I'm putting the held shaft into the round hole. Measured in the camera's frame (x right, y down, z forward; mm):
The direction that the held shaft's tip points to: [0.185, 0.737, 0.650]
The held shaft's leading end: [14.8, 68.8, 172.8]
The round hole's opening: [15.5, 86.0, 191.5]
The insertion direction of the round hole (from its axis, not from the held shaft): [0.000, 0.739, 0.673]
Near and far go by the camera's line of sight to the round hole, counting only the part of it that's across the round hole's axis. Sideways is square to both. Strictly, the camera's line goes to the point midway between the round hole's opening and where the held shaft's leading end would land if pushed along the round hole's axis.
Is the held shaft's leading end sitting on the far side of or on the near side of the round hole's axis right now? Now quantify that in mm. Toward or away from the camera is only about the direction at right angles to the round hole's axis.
near side, 2.4 mm

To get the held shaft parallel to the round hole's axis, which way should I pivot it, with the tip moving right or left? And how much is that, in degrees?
left, 11°

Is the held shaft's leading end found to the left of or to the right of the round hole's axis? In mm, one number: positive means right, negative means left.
-0.3
